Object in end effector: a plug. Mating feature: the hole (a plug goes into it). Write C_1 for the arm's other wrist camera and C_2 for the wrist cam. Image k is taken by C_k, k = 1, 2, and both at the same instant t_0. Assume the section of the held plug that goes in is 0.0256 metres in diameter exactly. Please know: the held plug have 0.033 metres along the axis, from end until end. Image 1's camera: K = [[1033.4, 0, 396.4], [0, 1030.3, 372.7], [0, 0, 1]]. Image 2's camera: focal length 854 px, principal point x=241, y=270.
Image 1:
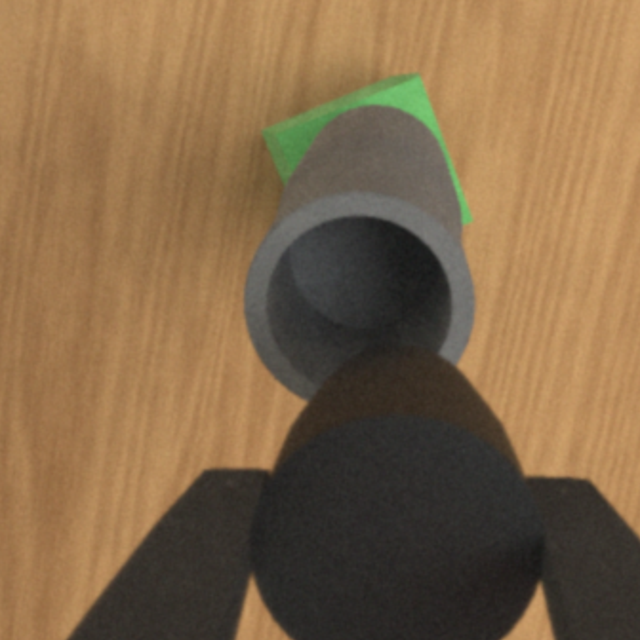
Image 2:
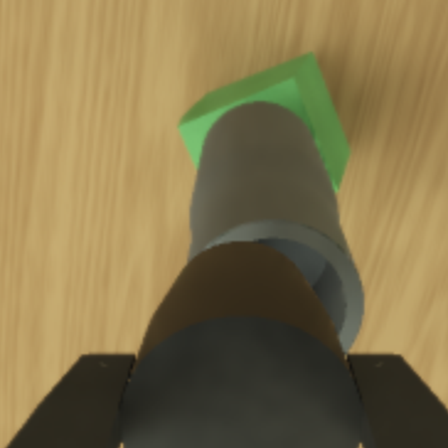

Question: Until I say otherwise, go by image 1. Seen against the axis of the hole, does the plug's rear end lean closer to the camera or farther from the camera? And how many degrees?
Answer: closer, 1.4 deg
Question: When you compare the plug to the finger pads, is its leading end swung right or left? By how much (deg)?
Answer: right, 0.2 deg
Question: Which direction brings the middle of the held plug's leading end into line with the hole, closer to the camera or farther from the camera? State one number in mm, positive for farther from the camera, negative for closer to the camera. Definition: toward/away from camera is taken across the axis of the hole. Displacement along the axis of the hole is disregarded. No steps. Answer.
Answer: -8.7
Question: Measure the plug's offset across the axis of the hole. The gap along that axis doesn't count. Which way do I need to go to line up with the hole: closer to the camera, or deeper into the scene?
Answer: Closer to the camera.
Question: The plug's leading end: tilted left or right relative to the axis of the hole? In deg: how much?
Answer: right, 0.2 deg
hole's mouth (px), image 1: x=359, y=307
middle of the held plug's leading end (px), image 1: x=397, y=426
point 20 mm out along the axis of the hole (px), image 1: x=353, y=352
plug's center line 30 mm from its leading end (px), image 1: x=397, y=538
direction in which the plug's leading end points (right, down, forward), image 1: [0.00, -0.31, 0.95]
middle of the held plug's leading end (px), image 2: x=240, y=307
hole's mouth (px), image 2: x=272, y=308
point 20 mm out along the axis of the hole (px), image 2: x=277, y=358
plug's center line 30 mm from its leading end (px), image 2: x=241, y=413
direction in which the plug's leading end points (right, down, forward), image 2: [0.00, -0.36, 0.93]
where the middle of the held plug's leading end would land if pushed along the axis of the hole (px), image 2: x=240, y=260
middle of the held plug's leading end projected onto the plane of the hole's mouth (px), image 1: x=397, y=369
